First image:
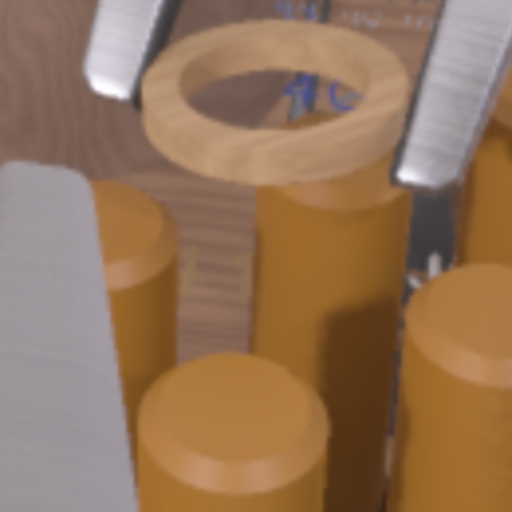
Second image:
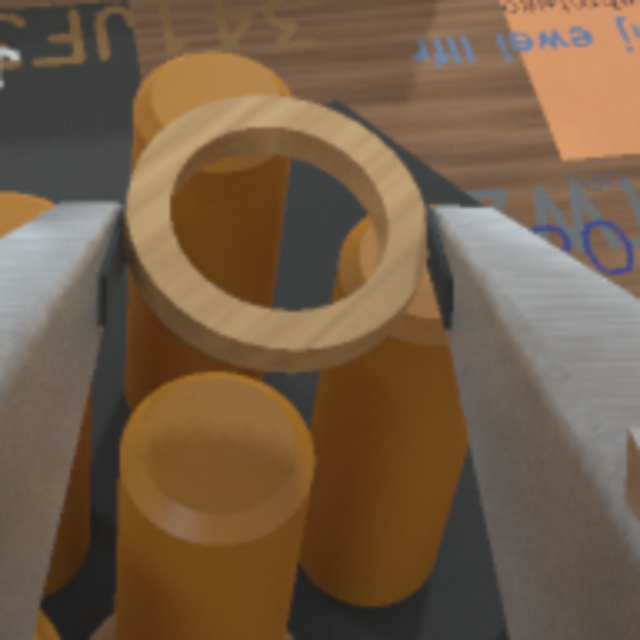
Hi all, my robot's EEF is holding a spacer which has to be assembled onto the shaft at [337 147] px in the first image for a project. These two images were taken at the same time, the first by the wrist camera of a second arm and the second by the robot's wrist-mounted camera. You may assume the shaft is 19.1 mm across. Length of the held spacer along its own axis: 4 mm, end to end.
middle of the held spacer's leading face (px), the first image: (275, 115)
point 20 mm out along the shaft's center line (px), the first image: (347, 6)
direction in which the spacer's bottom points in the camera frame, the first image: [0.05, 0.92, 0.38]
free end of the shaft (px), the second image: (218, 444)
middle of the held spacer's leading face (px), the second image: (272, 240)
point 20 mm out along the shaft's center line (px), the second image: (231, 320)
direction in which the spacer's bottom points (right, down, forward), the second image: [-0.18, 0.67, 0.73]
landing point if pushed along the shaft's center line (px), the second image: (262, 321)
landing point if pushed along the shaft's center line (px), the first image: (270, 210)

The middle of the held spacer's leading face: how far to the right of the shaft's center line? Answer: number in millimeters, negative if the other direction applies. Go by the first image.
-7.4

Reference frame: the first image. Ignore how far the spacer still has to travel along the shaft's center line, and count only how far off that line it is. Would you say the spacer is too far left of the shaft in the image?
Yes

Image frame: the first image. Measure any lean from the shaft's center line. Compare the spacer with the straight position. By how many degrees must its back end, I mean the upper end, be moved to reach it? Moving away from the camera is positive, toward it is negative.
-5°

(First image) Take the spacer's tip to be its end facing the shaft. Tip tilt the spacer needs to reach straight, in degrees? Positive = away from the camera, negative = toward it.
+5°

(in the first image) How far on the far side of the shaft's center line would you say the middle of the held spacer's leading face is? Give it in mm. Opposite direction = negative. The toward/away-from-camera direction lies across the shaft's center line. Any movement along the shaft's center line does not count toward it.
-13.2

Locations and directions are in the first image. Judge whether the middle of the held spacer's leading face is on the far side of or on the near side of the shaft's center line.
near side

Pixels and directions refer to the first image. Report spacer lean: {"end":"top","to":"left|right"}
{"end":"top","to":"left"}

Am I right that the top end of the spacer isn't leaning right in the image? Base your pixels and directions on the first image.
Yes

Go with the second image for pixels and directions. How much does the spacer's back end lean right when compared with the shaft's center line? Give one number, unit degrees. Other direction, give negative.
5

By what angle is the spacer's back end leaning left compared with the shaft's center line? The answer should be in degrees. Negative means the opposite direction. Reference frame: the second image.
-5
